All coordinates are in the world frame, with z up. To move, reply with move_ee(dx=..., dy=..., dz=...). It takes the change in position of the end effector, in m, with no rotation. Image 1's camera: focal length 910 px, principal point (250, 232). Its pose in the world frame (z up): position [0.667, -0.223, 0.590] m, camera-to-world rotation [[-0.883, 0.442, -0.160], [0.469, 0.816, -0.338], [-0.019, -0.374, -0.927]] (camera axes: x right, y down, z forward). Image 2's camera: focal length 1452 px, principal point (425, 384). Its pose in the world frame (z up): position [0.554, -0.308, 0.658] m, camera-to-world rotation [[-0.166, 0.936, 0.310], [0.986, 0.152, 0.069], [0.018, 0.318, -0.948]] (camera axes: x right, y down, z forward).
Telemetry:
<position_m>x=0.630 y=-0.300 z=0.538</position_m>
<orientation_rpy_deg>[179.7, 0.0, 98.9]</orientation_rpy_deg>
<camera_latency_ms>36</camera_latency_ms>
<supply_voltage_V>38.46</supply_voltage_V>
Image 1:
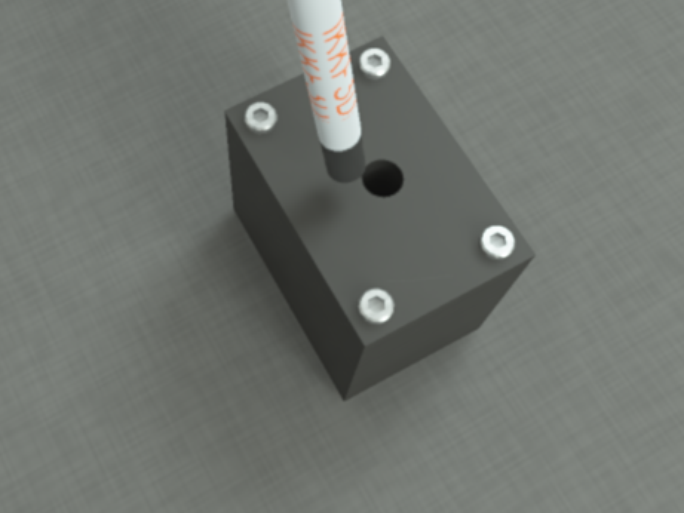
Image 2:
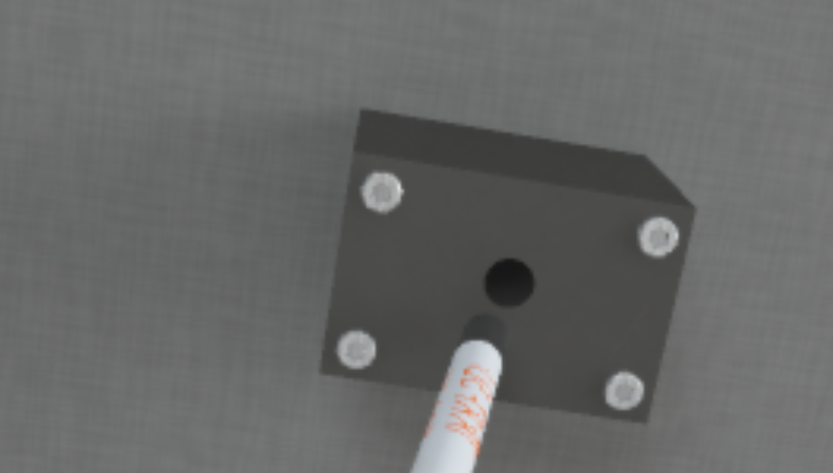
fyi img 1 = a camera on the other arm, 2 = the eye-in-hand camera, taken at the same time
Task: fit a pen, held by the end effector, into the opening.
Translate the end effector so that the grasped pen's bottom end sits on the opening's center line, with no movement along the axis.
move_ee(dx=-0.007, dy=0.003, dz=0.000)
